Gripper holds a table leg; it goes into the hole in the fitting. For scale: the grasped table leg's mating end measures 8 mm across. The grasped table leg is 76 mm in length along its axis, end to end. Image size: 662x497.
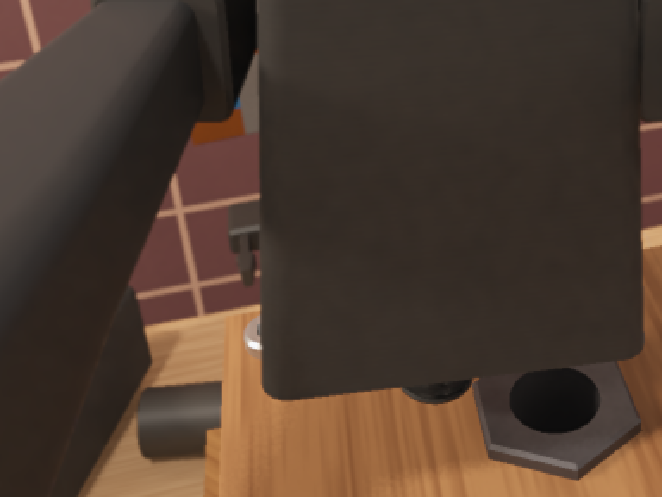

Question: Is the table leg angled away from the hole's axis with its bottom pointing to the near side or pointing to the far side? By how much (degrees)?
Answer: 1° to the near side
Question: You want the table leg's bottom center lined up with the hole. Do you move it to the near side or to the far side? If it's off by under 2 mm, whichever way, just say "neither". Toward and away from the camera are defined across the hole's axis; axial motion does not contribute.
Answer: neither
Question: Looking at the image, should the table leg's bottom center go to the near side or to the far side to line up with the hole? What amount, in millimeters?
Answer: 0.4 mm to the near side
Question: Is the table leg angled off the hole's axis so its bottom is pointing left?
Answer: Yes
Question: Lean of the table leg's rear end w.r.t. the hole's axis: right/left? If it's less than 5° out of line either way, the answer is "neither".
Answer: neither
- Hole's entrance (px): (554, 398)
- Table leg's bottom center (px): (435, 377)
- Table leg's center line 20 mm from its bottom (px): (433, 213)
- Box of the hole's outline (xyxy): [509, 365, 600, 433]
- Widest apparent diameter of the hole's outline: 91 px
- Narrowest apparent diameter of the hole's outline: 68 px
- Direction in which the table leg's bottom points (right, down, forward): [0.00, 0.91, 0.41]
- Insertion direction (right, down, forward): [0.06, 0.90, 0.42]
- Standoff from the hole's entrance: 3.6 mm
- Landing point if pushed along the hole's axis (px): (438, 404)
